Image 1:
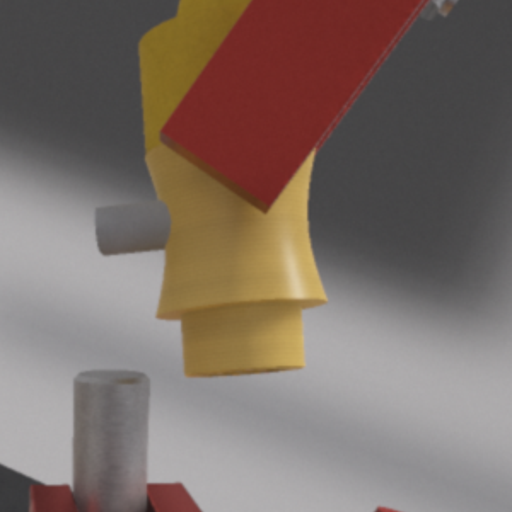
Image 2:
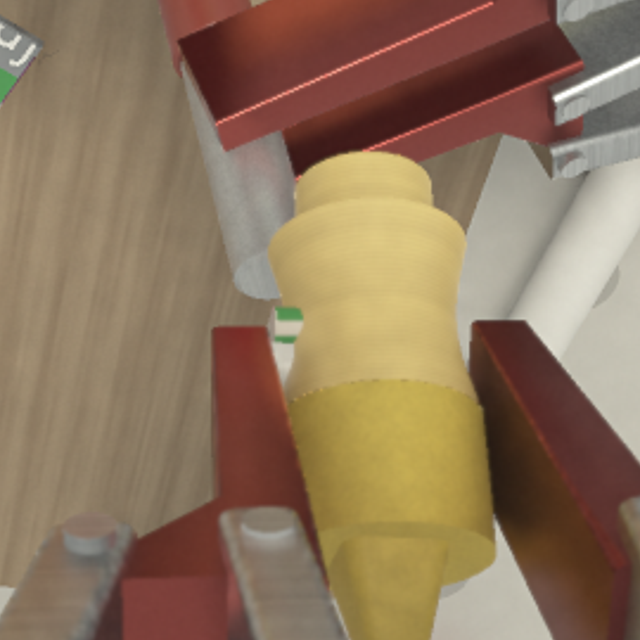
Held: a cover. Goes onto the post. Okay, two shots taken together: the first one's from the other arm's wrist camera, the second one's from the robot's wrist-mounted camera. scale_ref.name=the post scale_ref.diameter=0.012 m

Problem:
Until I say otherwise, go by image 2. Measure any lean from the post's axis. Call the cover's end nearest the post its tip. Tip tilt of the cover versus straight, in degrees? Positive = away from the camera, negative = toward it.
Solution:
-3°
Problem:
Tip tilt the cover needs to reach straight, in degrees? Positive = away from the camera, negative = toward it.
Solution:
+3°
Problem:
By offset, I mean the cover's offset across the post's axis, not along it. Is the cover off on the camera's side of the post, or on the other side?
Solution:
the camera's side
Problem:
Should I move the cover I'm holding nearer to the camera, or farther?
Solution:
I should move it farther.
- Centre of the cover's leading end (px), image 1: (244, 372)
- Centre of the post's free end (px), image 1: (111, 374)
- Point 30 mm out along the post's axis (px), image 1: (116, 178)
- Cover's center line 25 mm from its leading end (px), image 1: (233, 202)
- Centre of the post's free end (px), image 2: (277, 277)
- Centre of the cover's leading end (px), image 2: (362, 188)
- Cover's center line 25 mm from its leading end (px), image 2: (373, 365)
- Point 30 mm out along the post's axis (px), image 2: (328, 467)
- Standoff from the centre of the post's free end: 1.8 mm
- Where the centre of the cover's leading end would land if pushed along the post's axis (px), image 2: (358, 177)
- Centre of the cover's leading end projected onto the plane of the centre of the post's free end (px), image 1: (243, 385)
